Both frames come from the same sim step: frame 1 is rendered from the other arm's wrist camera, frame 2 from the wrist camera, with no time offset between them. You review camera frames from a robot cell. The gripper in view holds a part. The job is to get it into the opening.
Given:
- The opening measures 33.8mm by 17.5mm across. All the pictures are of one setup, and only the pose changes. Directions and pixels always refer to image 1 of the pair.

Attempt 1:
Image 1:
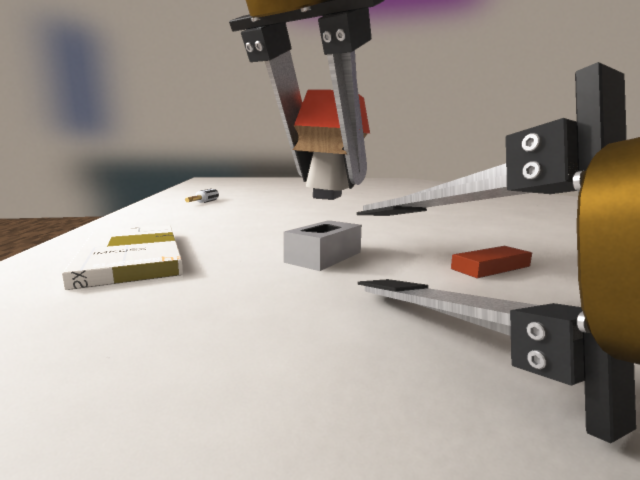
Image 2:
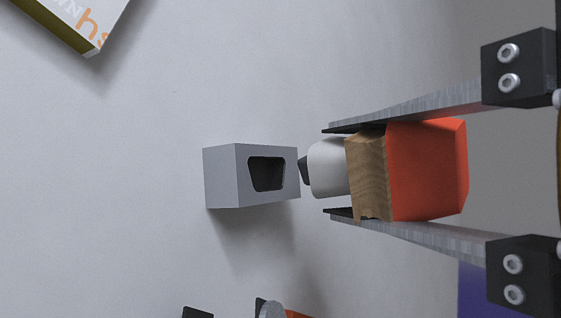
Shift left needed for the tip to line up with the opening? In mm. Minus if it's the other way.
+3.6
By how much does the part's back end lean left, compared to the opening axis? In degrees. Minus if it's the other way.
-3
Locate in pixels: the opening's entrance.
(322, 228)
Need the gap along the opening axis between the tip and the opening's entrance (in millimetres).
22.5 mm

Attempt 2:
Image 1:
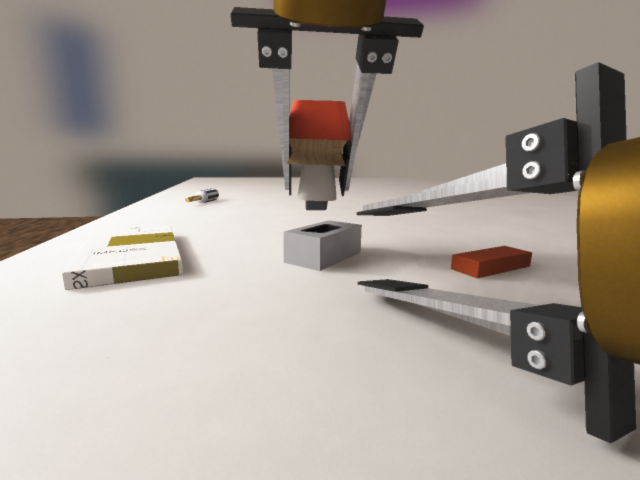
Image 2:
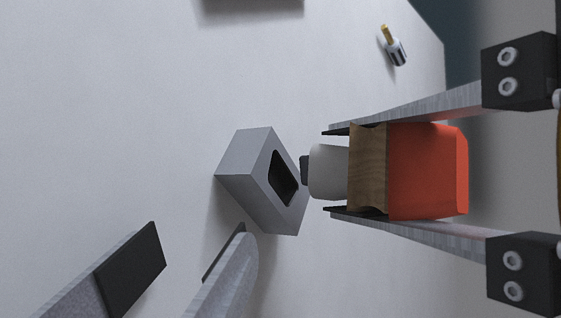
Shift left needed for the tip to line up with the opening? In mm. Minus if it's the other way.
-4.4
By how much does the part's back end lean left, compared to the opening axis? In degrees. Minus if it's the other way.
-1
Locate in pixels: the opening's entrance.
(322, 228)
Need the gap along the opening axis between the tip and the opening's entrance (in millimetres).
15.5 mm

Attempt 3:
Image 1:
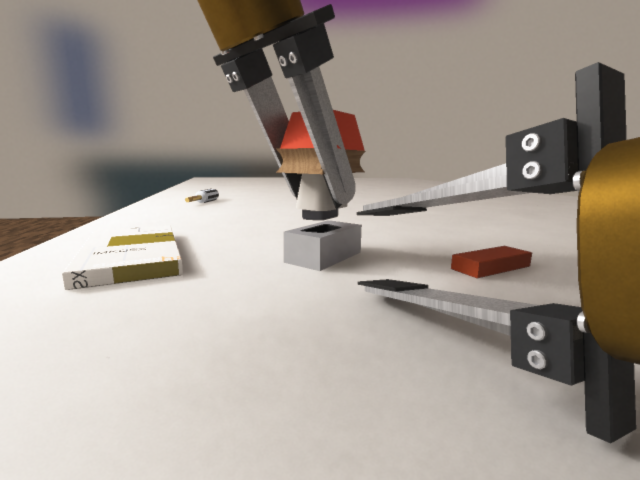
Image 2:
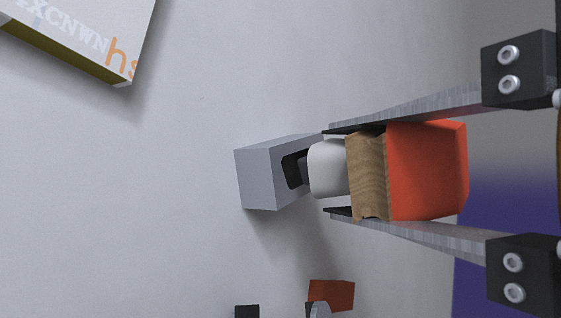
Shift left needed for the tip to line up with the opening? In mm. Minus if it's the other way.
-0.6
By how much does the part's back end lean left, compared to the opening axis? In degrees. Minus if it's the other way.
0
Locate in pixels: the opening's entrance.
(322, 228)
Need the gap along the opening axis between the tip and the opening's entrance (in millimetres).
8.2 mm

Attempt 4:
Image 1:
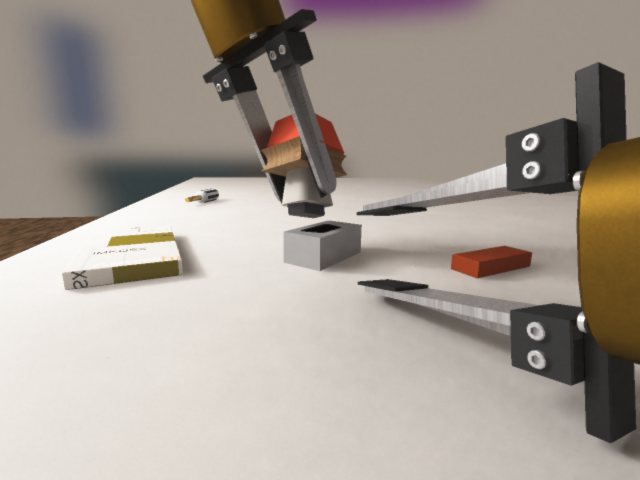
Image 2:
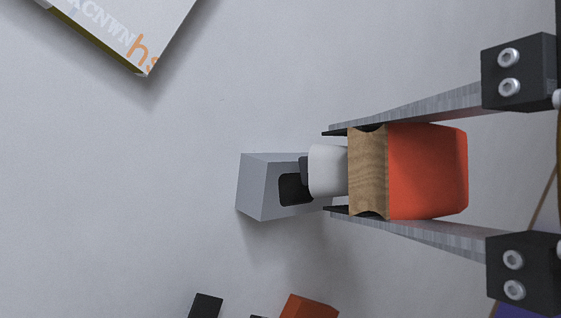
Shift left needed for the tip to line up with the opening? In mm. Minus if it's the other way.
-10.9
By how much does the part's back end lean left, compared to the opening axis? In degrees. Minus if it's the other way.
+4
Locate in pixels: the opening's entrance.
(322, 228)
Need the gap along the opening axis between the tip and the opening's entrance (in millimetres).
8.5 mm

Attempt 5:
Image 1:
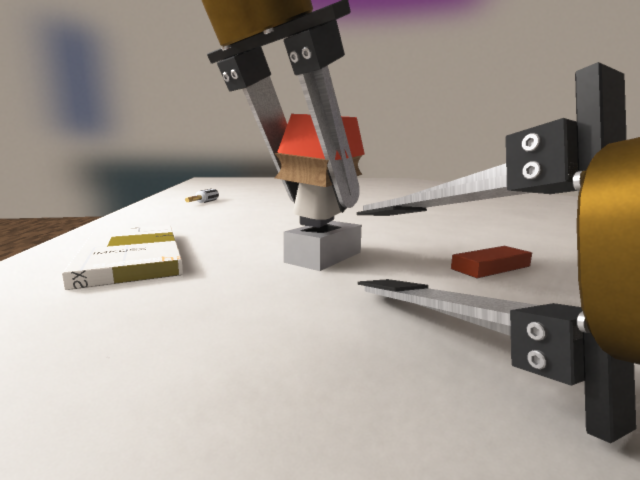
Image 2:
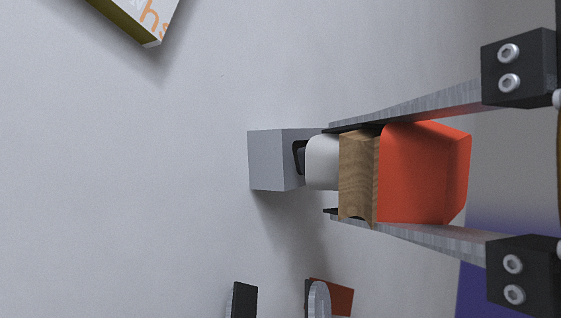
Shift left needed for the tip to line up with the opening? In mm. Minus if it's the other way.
-3.1
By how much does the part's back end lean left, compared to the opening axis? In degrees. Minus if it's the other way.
-2
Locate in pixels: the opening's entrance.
(322, 228)
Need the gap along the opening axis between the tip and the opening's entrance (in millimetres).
6.2 mm

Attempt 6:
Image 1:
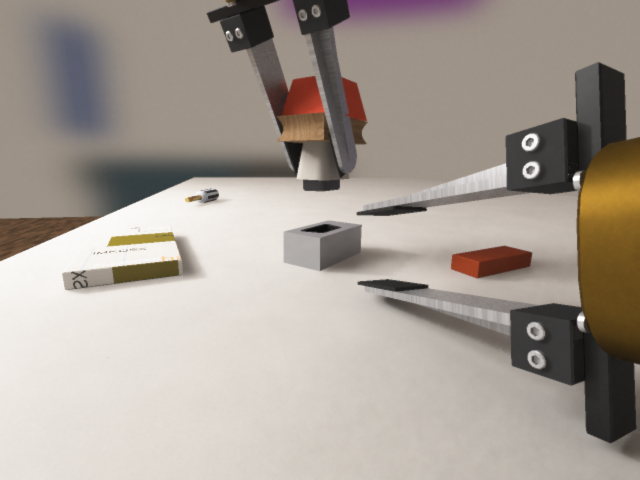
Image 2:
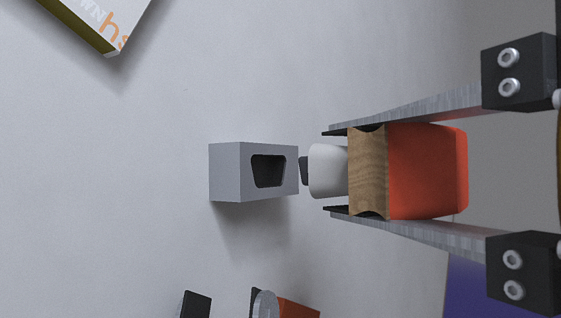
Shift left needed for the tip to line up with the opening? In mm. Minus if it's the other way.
0.0
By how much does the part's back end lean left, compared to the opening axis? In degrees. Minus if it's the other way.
0
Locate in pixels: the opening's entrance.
(322, 228)
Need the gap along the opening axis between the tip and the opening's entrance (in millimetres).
28.7 mm
